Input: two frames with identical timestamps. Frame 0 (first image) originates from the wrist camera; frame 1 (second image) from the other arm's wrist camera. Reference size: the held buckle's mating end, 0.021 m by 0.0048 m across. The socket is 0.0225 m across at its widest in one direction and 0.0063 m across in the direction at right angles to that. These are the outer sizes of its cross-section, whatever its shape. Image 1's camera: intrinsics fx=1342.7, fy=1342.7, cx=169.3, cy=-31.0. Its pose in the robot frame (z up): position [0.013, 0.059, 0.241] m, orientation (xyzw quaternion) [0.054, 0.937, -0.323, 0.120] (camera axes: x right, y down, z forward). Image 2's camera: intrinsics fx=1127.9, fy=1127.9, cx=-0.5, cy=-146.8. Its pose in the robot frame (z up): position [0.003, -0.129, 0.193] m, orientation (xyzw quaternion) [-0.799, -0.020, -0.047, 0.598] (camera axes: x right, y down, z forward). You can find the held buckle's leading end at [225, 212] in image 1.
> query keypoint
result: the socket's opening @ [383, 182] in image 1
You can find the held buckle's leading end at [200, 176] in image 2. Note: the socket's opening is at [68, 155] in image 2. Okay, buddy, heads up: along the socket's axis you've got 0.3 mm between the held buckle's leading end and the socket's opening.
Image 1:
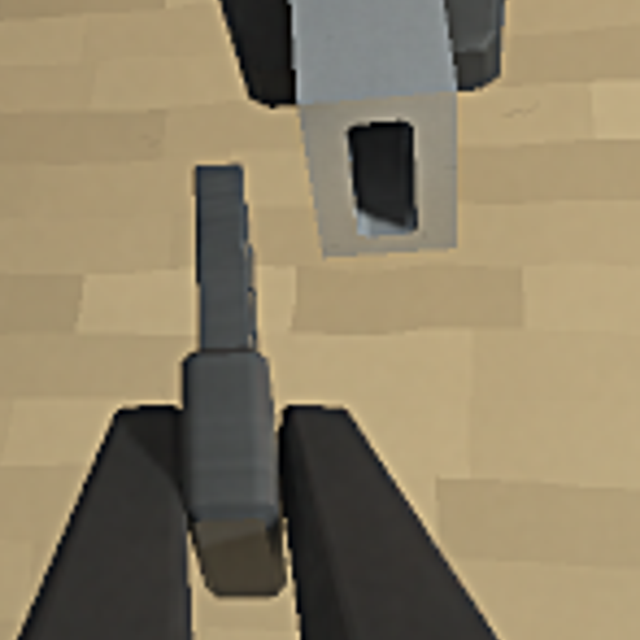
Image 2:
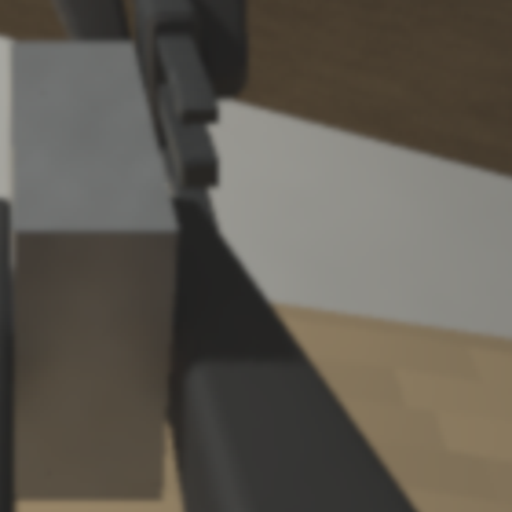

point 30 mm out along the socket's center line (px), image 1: [417, 487]
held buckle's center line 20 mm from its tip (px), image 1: [232, 400]
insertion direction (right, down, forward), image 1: [0.00, -0.78, 0.63]
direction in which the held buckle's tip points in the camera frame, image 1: [-0.01, -0.77, 0.64]
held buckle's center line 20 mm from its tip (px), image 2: [174, 93]
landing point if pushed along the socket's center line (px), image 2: [200, 177]
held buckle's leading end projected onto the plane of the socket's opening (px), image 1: [225, 210]
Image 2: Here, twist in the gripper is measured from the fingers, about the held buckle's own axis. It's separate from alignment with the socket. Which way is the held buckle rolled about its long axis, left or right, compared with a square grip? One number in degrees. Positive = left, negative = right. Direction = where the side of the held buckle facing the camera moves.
-7
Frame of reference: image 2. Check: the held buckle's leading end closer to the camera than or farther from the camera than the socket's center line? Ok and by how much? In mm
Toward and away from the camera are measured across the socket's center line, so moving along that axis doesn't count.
7 mm farther
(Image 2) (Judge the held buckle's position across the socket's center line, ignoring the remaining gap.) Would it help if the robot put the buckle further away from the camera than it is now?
No
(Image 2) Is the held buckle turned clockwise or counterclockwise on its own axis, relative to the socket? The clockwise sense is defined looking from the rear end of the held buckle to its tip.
clockwise
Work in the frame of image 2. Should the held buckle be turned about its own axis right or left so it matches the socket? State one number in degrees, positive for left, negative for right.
-3
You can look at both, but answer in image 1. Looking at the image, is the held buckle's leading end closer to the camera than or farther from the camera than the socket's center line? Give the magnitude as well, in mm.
4 mm farther
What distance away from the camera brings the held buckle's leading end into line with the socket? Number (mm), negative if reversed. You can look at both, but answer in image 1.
-4
